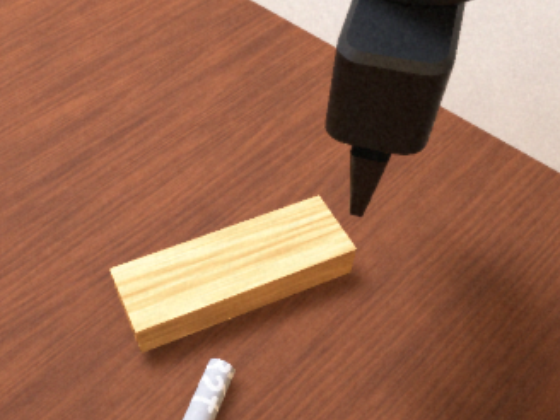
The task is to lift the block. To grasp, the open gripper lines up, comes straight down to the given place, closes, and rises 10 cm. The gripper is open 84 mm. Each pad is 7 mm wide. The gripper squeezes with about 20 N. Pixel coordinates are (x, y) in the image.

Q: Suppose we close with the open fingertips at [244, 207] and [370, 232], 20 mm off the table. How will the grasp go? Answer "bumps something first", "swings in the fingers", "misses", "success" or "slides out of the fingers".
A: slides out of the fingers
